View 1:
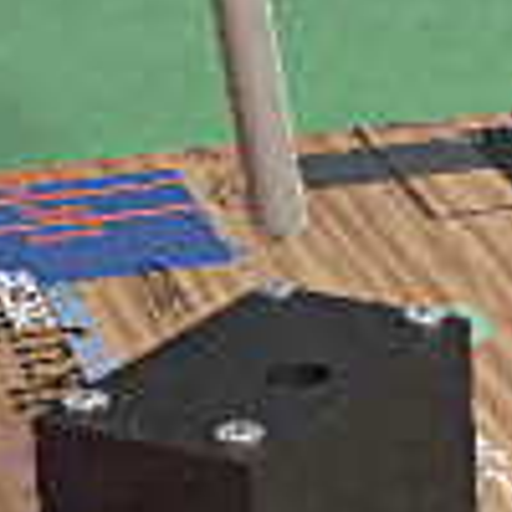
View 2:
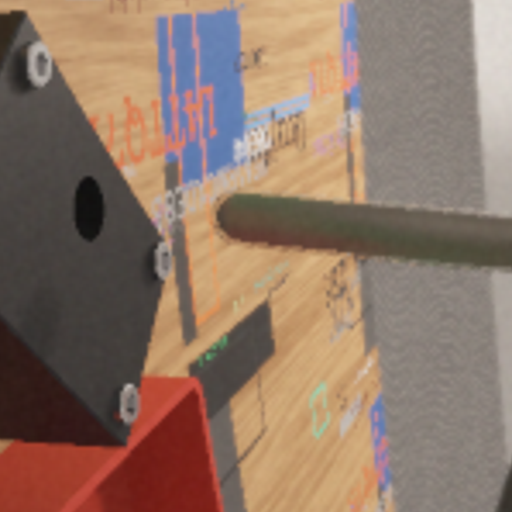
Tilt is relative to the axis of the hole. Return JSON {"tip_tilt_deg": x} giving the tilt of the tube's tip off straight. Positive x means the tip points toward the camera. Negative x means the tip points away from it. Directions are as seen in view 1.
{"tip_tilt_deg": -4}
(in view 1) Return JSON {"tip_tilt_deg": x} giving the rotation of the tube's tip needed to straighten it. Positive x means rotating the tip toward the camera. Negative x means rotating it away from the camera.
{"tip_tilt_deg": 4}
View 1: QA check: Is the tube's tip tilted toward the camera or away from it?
The tip is tilted 4° away from the camera.
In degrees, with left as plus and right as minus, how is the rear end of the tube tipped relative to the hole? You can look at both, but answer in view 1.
+6°
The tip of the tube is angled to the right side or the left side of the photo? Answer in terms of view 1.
It is angled to the right side.
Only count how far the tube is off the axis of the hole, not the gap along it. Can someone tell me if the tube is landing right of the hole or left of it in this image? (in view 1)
It's landing left of it.
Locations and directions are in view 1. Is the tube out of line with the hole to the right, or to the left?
left
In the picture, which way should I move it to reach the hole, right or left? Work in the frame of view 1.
right
